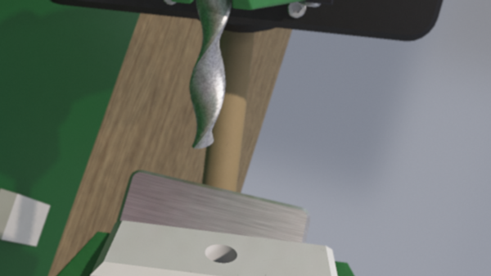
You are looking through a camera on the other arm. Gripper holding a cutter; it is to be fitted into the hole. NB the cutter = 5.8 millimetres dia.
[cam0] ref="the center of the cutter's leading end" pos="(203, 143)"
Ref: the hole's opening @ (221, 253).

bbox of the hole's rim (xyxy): [204, 244, 237, 263]
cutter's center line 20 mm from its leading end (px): (212, 18)
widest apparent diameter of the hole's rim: 32 px
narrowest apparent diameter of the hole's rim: 18 px
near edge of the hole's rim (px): (220, 263)
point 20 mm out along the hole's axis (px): (232, 158)
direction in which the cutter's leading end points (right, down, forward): [-0.08, 0.85, 0.52]
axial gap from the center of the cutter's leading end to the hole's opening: 22.8 mm
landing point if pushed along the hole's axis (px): (192, 253)
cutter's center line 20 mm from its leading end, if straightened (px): (214, 18)
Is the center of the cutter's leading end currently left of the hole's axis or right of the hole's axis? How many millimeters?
left, 5.4 mm
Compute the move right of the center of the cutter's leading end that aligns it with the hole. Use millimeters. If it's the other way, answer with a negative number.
5.4
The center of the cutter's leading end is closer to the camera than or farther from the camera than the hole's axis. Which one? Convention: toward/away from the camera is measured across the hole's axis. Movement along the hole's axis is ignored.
closer
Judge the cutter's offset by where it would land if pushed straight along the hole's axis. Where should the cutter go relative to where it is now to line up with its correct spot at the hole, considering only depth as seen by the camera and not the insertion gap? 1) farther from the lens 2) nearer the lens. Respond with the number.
1
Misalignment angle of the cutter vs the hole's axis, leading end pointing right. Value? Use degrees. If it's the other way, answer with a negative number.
0.8
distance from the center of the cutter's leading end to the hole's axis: 5.5 mm
